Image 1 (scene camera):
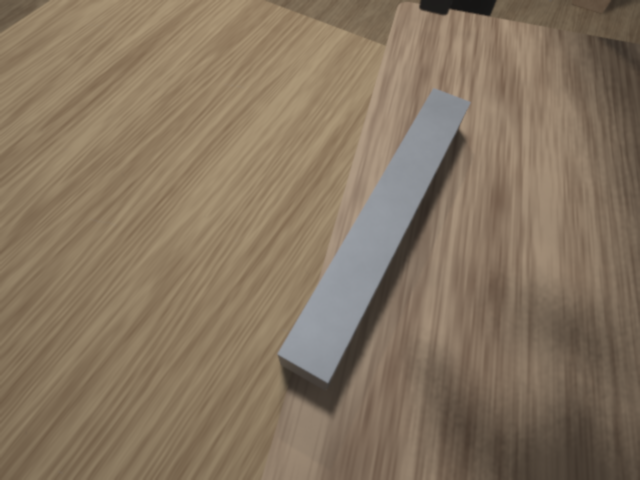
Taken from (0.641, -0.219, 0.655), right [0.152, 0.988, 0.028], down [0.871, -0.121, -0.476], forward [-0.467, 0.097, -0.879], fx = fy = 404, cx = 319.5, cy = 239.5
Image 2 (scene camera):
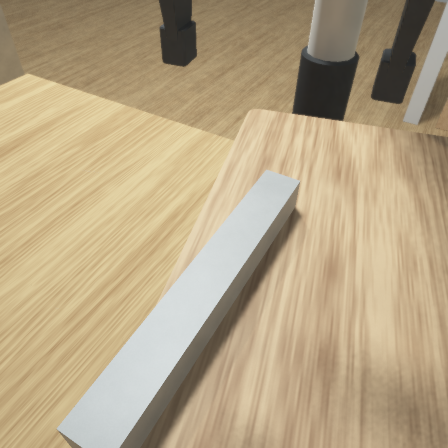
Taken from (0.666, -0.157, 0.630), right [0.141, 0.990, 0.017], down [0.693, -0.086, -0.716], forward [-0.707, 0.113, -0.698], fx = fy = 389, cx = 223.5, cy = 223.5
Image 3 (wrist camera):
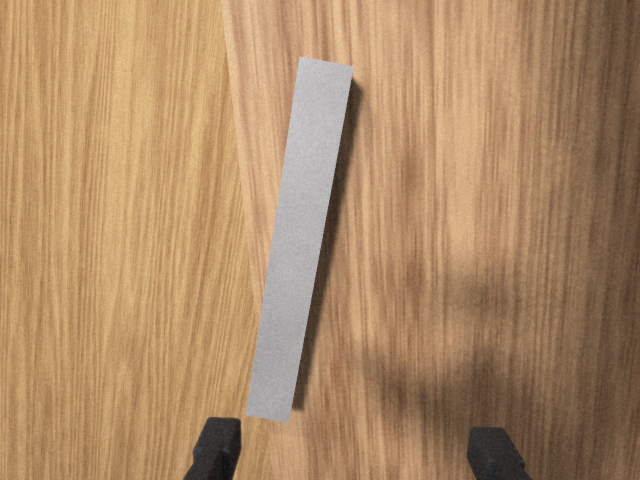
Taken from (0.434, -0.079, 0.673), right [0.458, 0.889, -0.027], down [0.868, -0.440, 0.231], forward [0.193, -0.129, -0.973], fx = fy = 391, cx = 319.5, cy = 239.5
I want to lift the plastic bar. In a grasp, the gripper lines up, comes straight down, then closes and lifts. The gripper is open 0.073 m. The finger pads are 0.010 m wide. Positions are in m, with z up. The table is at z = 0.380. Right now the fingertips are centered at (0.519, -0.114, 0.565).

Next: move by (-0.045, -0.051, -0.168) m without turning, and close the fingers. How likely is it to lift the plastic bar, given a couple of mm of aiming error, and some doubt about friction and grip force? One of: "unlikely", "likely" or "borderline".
unlikely

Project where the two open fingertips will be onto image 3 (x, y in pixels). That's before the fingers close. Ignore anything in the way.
(201, 250) and (300, 253)

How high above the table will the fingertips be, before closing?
0.017 m

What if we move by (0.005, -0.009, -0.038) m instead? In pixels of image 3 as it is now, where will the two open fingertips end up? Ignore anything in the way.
(247, 387) and (420, 393)

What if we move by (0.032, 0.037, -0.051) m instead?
(370, 378) and (532, 384)

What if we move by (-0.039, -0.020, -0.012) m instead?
(141, 343) and (354, 350)

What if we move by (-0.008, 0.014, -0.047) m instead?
(284, 329) and (453, 335)
